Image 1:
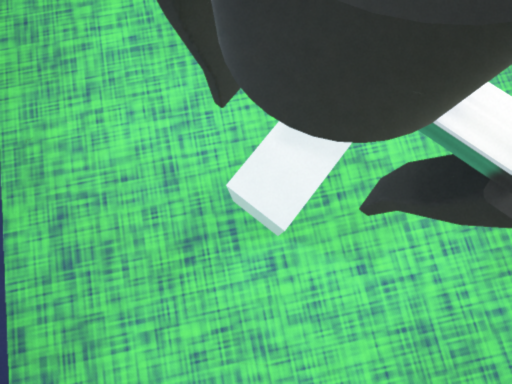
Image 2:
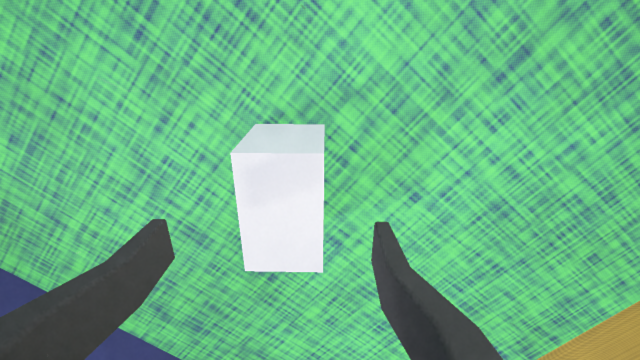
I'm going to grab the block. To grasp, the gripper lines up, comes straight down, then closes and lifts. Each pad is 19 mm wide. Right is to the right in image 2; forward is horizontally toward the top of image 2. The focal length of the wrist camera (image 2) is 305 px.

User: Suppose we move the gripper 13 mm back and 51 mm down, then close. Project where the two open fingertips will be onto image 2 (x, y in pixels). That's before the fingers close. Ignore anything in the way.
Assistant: [218, 205] and [359, 206]

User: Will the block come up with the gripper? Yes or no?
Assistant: Yes

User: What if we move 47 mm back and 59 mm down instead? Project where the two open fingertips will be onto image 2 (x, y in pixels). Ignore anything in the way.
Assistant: [228, 246] and [354, 248]

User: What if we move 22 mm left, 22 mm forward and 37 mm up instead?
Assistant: [0, 252] and [312, 257]
